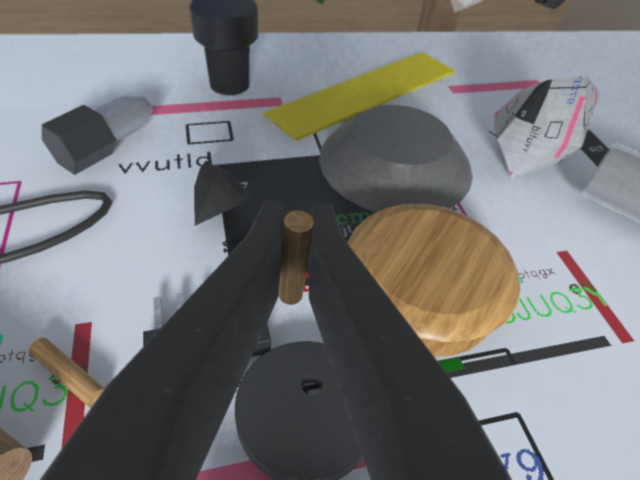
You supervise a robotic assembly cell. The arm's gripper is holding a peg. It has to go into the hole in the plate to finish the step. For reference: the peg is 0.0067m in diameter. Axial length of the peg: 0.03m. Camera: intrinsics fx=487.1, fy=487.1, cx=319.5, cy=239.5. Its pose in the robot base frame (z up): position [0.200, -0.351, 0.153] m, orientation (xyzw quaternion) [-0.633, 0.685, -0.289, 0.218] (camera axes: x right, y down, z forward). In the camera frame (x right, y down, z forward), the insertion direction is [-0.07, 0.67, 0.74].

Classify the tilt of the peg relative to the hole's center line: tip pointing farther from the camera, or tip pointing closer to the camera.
farther

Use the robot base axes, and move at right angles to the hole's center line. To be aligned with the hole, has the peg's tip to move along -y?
yes

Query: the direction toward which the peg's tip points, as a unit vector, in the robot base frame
[0.04, 0.04, -1.00]

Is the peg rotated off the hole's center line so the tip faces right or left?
left

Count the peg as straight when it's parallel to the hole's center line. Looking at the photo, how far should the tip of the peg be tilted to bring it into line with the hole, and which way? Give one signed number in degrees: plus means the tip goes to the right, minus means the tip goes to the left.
2°

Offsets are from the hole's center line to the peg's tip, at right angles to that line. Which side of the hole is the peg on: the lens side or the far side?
the far side

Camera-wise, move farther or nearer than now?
Nearer

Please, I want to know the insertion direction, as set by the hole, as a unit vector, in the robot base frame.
[0.00, 0.00, -1.00]

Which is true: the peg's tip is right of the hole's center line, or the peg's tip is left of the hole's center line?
left

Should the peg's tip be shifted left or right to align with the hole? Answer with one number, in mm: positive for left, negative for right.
-8

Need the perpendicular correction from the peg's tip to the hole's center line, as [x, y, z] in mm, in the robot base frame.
[-9.1, -7.1, 0.0]
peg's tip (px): [290, 294]
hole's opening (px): [311, 384]
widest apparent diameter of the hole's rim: 22 px
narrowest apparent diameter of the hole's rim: 20 px
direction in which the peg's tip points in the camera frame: [-0.11, 0.64, 0.76]
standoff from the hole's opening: 37 mm
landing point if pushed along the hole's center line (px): [288, 360]
